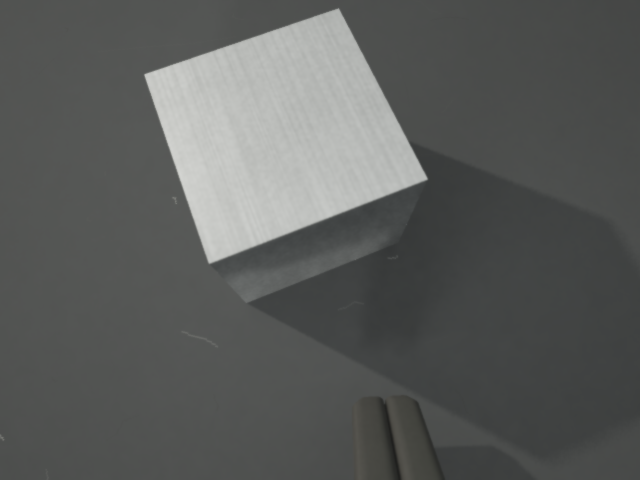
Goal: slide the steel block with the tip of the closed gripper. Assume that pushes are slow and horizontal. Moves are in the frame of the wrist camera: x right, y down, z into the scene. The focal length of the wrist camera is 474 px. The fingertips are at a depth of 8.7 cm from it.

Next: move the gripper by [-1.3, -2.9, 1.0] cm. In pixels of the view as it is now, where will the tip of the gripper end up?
[315, 245]

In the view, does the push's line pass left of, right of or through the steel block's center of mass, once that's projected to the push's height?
Through it

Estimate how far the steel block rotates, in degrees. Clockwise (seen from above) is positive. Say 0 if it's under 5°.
0
